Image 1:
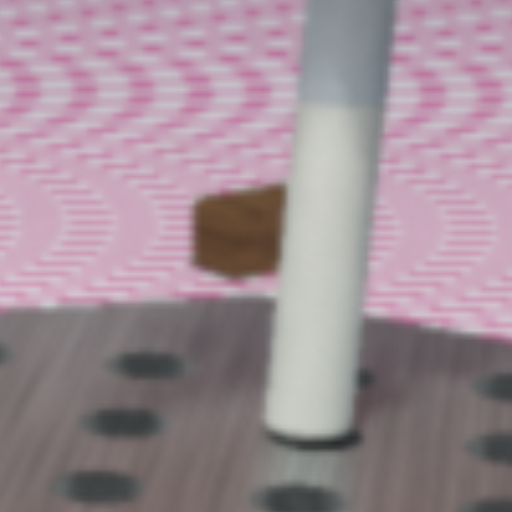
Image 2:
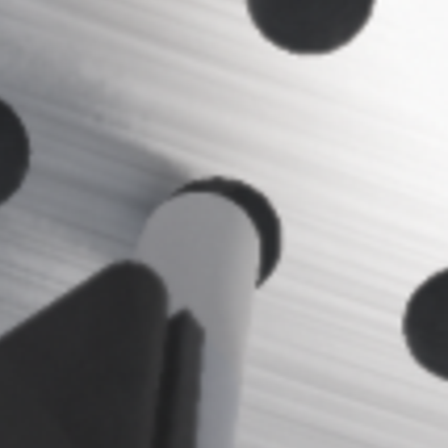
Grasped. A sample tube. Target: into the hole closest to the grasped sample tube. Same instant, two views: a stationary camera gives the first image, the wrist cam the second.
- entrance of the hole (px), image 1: x=316, y=436
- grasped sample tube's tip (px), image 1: x=307, y=428
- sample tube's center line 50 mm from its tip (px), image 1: x=341, y=97
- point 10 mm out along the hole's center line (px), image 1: x=320, y=372
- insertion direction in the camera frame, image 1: [0.02, 0.92, 0.40]
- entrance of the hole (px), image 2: x=218, y=239
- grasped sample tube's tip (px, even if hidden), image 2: x=200, y=248
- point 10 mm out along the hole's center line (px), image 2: x=216, y=268
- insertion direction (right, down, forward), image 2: [-0.04, -0.25, 0.97]
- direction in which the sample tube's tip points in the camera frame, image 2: [-0.01, -0.19, 0.98]
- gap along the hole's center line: 0.5 mm
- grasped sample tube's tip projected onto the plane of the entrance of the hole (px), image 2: x=200, y=247
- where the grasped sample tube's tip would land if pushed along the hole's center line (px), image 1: x=306, y=432
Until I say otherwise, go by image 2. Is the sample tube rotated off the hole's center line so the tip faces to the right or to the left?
right
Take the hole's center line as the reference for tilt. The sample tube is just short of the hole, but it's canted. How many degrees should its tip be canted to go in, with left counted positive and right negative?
+2°
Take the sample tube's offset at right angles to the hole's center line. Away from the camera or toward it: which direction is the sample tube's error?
Away from the camera.
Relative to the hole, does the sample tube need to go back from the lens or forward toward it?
Forward toward the lens, 1.0 mm.
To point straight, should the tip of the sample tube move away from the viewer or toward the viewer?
toward
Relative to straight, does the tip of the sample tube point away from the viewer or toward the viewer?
away
